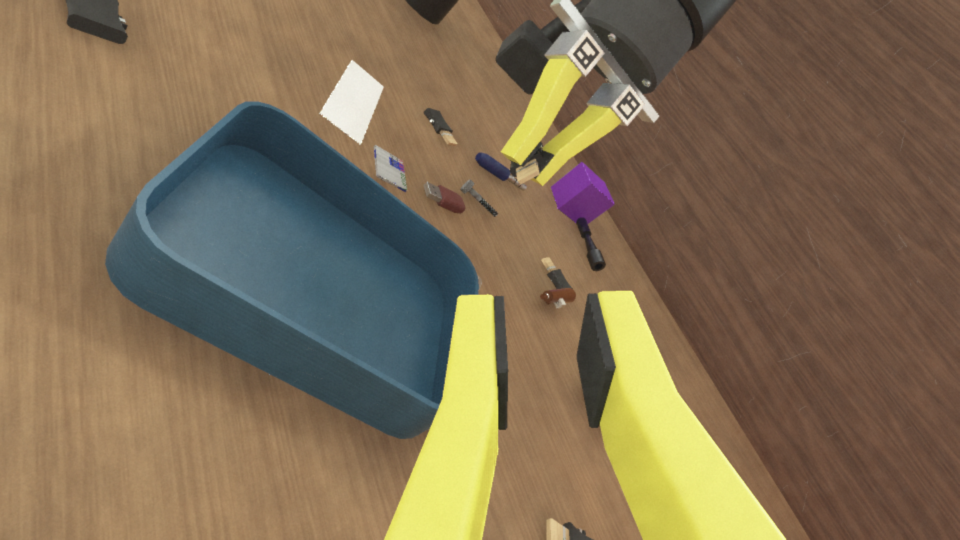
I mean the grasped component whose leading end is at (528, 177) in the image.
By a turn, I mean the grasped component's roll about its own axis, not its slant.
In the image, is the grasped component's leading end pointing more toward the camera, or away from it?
Toward
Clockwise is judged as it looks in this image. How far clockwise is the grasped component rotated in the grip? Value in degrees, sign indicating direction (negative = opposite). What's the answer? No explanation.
12.4
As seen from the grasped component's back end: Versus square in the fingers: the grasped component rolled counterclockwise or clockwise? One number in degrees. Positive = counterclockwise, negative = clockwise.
12.4
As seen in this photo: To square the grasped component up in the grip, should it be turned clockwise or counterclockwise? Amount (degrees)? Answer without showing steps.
Counterclockwise, 12.4°
